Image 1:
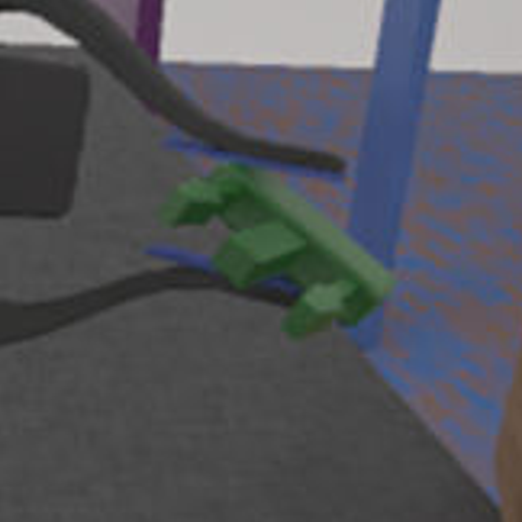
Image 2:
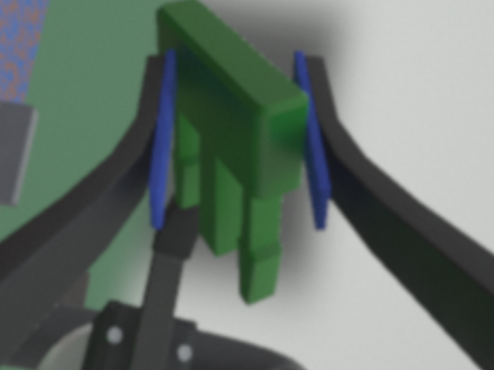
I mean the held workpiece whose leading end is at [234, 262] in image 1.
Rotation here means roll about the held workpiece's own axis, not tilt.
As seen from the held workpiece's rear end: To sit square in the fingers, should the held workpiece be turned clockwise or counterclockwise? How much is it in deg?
clockwise, 28°
